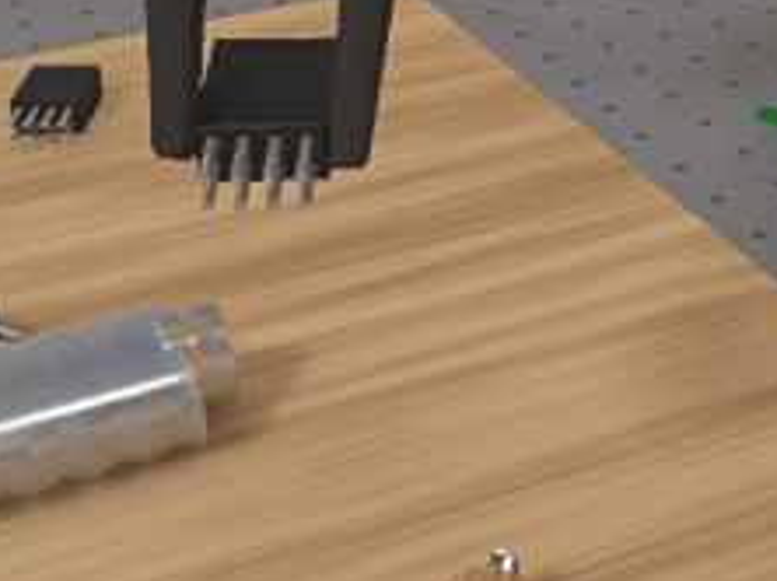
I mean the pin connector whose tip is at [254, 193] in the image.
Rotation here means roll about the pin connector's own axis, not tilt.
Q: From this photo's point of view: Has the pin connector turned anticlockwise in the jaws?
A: yes
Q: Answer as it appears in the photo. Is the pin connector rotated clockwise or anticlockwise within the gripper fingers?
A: anticlockwise
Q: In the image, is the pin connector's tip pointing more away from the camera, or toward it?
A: toward
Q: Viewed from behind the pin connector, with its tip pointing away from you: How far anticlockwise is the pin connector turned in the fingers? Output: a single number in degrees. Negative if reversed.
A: -5.0
